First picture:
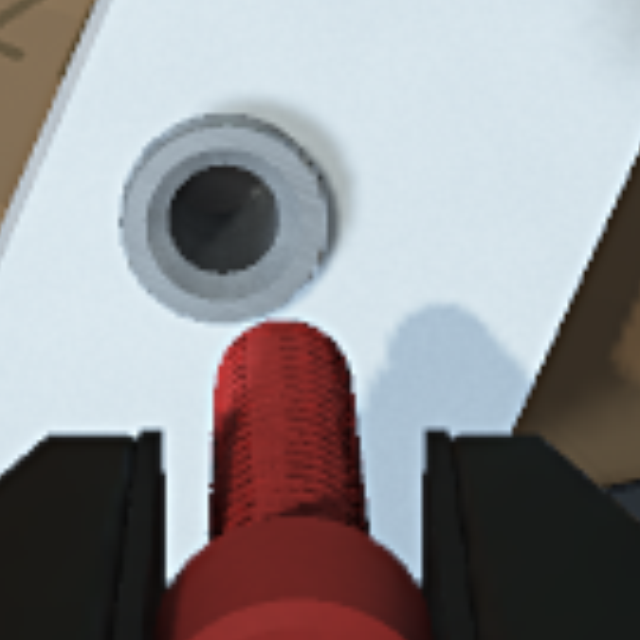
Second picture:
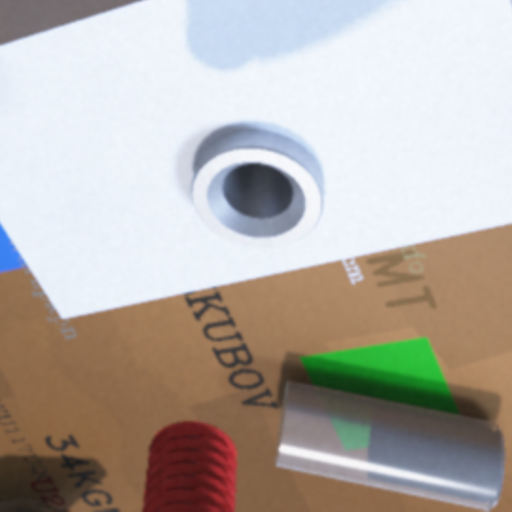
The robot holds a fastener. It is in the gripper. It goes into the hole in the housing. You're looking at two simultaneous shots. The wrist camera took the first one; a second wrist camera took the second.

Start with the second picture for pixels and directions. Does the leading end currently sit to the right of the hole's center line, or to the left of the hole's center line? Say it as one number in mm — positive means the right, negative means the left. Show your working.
Leading end at [193, 449], hole at [256, 200]
Gap along the axis ≈ 44.2 mm
Pushed straight in, it lands at [239, 187]
Its miss has a component of 18.5 px to the left
Scale that way ≈ 6.98 px/mm
Offset = 18.5 / 6.98 = 2.7 mm
So: -2.7
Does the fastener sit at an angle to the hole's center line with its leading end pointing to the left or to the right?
left
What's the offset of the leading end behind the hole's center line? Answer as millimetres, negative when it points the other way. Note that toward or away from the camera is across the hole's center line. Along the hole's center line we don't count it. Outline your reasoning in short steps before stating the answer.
The second picture: leading end at [193, 449], hole at [256, 200]
The first picture: leading end at [283, 380], hole at [224, 225]
Let g be the gap along the axis, d the offset away from the second picture's camera, and s the offset to the right in the second picture
s ≈ -2.6 mm
In the second picture it looks 27.9 mm out along the axis: 0.66 g + 0.75 d + 0.01 s = 27.9
In the first picture it looks 11.4 mm out along the axis: 0.25 g - 0.82 d + 0.51 s = 11.4
Solving: g = 44.5 mm, d = -1.9 mm
So: -1.9
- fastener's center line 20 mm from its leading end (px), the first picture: [288, 512]
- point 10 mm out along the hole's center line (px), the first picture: [226, 254]
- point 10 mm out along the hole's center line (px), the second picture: [248, 249]
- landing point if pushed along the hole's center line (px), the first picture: [258, 223]
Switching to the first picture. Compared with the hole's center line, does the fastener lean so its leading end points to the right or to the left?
right
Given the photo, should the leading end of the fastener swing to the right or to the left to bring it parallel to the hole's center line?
left
